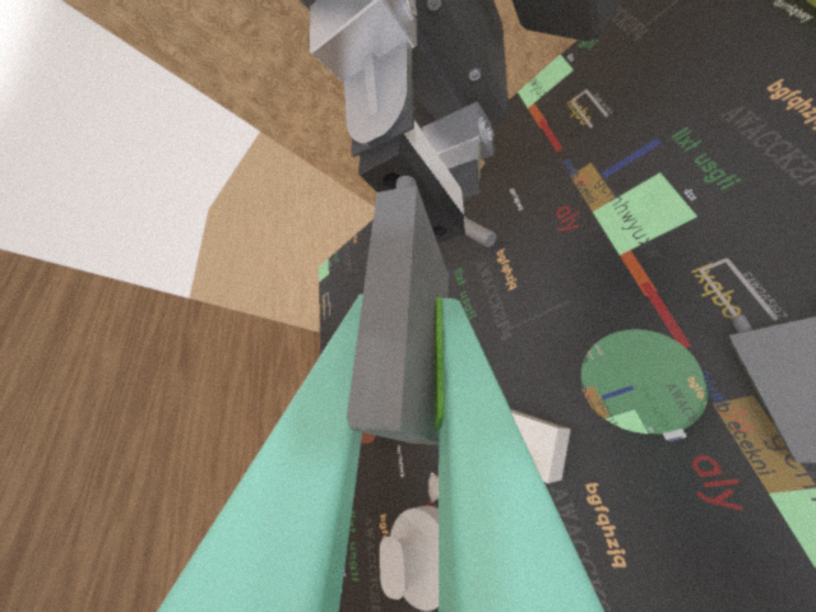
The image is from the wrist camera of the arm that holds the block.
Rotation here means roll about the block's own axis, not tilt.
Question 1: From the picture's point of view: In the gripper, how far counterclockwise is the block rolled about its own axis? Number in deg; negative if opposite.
+18

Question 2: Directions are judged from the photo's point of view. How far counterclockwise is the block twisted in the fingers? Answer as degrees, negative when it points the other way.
+18
